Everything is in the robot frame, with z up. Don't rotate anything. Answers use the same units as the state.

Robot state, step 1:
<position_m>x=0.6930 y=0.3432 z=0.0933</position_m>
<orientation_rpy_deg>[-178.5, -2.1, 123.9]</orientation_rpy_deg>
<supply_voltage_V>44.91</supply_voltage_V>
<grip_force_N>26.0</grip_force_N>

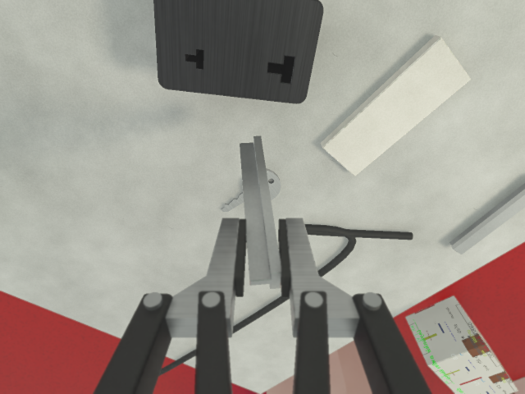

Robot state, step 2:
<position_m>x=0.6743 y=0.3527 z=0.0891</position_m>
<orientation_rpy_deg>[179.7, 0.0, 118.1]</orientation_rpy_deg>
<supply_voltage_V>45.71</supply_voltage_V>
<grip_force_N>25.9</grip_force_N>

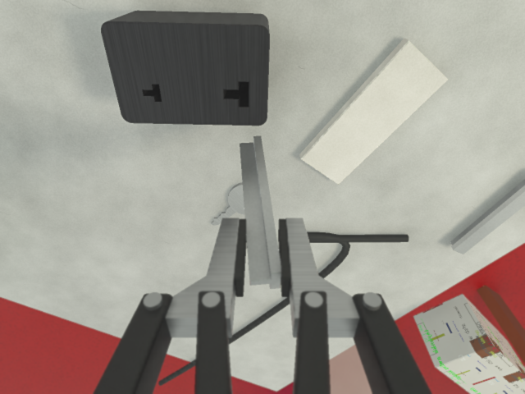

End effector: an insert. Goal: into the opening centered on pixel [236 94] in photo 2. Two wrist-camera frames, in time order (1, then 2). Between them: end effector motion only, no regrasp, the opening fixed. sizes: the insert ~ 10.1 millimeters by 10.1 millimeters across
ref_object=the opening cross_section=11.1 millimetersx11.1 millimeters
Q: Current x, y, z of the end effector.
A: x=0.6743 y=0.3527 z=0.0891
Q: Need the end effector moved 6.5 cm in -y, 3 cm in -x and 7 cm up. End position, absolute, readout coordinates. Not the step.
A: x=0.6443 y=0.2877 z=0.1591
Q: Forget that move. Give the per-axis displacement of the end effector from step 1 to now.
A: x=-0.0187 y=0.0095 z=-0.0042
